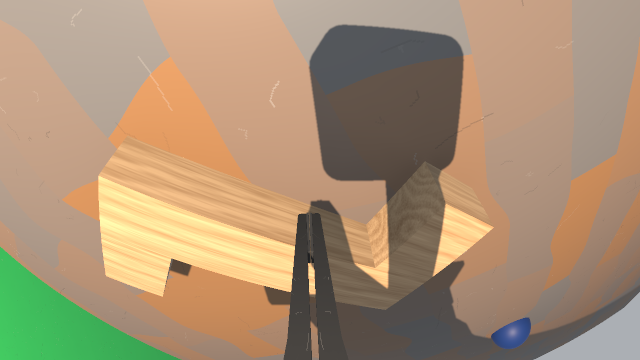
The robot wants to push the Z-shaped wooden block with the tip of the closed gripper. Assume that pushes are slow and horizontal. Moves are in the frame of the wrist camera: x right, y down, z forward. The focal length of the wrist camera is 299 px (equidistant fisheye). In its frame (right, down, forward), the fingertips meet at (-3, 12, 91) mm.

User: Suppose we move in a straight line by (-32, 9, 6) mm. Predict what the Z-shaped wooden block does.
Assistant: It slides, and turns counterclockwise by about 10° (seen from above).

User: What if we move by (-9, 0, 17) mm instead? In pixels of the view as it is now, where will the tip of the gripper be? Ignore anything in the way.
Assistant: (285, 212)

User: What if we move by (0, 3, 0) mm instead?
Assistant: (308, 227)

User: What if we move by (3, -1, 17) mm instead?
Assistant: (317, 208)

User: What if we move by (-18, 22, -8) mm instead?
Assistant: (249, 292)
